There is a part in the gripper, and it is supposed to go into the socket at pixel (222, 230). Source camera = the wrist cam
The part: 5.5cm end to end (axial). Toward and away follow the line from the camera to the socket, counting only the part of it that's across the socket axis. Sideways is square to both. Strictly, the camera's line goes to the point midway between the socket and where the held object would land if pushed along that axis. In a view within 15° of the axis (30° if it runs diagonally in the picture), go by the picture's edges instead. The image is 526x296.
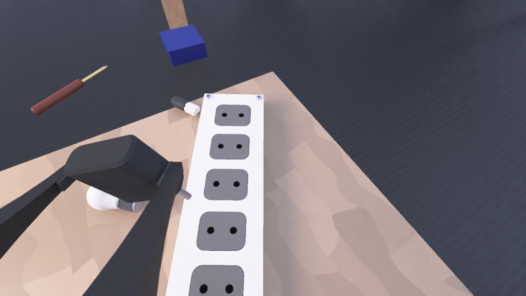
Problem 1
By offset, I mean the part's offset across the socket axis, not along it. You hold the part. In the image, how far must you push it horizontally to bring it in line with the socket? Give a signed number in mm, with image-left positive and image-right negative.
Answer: -16 mm
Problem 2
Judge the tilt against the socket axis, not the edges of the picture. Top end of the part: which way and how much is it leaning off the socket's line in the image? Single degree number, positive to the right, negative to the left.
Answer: -15.7°
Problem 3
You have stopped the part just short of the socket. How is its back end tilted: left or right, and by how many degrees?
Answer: Left, 15.7°
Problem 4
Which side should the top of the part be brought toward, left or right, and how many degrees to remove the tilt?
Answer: Right, 15.7°
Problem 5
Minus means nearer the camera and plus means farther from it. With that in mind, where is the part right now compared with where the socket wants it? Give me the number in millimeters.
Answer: +14 mm
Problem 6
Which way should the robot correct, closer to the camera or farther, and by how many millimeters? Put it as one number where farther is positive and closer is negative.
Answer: -14 mm
